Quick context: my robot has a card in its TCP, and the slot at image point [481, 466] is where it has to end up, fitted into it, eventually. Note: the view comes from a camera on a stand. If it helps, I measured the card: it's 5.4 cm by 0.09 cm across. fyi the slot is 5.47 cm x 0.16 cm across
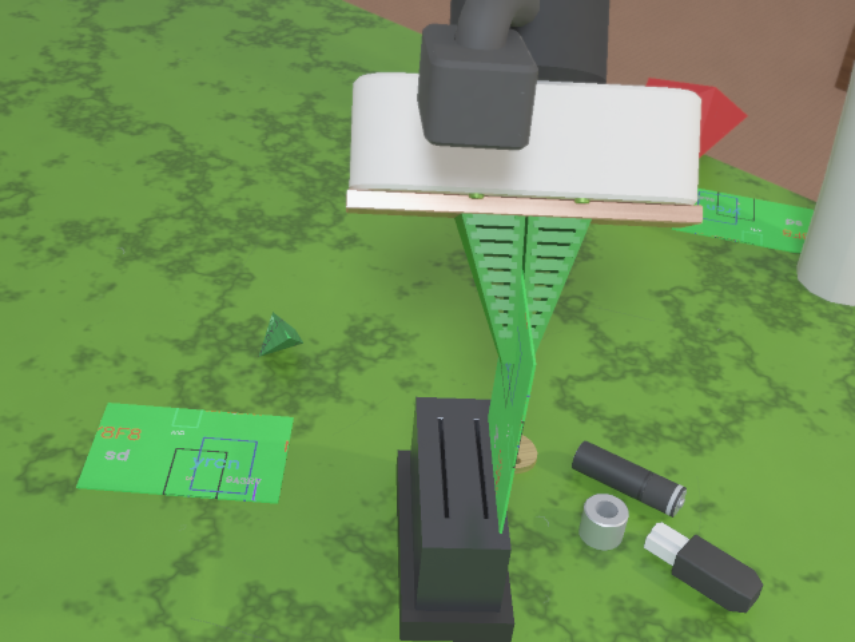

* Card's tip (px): (494,473)
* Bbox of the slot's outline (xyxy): [474, 420, 488, 516]
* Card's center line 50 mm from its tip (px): (511,380)
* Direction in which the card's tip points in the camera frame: [-0.08, 0.72, 0.69]
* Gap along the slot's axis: 21 mm
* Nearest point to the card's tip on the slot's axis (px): (486,428)
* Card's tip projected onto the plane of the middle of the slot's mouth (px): (488,511)
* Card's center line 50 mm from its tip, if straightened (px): (511,368)
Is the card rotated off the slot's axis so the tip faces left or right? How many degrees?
Left, 0.8°
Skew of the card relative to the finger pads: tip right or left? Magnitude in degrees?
Right, 0.5°
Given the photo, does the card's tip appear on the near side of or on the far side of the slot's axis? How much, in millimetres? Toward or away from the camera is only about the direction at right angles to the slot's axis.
Near side, 23 mm
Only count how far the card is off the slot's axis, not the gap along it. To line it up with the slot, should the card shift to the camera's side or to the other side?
the other side
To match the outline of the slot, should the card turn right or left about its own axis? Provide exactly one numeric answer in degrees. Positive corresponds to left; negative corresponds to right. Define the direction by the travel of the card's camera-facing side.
0.5
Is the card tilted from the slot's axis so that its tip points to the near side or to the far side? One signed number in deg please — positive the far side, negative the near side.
6.3
